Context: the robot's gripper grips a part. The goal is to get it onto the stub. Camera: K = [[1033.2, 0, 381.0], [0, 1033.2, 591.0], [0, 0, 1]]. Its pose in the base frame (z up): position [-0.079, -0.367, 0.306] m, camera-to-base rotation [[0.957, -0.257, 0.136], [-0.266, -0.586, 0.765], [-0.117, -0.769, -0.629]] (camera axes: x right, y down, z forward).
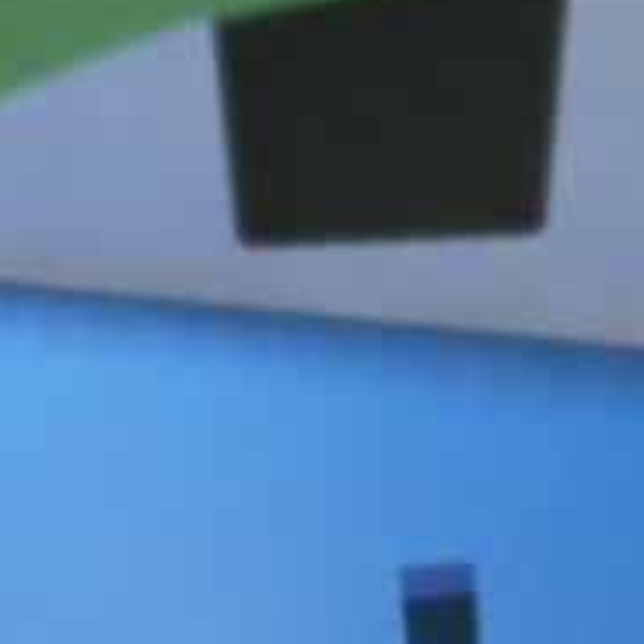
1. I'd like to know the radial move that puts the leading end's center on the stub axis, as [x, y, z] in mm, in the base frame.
[1.0, -0.6, 0.0]

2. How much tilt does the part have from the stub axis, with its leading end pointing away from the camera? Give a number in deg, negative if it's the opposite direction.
4.2

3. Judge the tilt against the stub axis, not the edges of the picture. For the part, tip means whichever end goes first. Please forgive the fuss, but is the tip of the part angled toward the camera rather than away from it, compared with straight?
No
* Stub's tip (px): (437, 579)

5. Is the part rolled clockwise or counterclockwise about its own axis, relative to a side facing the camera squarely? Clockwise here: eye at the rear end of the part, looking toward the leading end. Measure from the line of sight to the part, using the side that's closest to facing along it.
Counterclockwise

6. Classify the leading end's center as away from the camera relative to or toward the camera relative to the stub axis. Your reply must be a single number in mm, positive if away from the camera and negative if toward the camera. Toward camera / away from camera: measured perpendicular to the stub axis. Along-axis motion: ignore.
0.4

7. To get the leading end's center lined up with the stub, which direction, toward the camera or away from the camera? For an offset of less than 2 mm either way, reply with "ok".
ok
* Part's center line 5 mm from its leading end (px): (382, 91)
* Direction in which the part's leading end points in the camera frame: [0.01, 0.73, 0.69]

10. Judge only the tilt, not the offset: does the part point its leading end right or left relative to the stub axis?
Left
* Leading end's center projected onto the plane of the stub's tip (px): (421, 577)
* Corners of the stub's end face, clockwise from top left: (399, 567), (472, 560), (476, 592), (400, 598)

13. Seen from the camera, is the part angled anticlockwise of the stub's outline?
Yes

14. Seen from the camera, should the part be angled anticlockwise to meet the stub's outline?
No

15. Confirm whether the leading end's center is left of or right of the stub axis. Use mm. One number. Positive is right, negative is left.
-1.1
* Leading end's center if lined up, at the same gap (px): (404, 189)

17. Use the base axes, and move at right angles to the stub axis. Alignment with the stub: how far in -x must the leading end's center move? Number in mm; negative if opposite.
-1.0
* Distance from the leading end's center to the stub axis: 1.2 mm
